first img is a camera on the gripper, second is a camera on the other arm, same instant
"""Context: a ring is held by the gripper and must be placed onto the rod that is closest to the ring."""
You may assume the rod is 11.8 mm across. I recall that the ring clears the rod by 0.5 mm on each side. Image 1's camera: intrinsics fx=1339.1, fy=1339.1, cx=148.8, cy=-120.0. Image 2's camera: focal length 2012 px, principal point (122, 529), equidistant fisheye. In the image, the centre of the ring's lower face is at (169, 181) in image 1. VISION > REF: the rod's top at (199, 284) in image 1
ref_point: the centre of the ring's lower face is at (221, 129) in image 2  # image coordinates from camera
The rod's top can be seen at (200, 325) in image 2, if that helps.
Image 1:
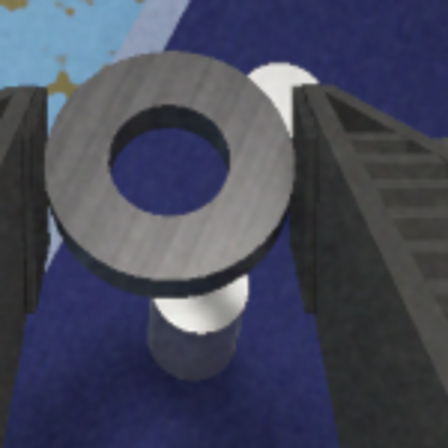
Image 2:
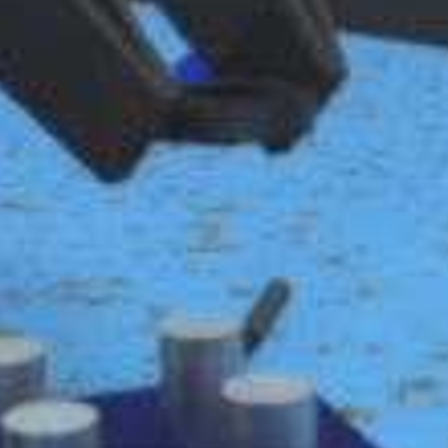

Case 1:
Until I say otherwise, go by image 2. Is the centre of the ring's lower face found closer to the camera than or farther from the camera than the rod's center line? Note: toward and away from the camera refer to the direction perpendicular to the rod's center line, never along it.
Farther
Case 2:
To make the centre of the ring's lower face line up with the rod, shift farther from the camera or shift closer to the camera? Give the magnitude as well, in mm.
Closer, 3.1 mm
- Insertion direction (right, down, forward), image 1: [-0.03, 0.63, 0.77]
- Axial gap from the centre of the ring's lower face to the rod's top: 27.0 mm
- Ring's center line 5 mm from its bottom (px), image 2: (220, 93)
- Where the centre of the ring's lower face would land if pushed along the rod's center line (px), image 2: (227, 317)
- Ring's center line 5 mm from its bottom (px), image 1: (169, 160)
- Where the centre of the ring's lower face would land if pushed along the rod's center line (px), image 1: (159, 283)
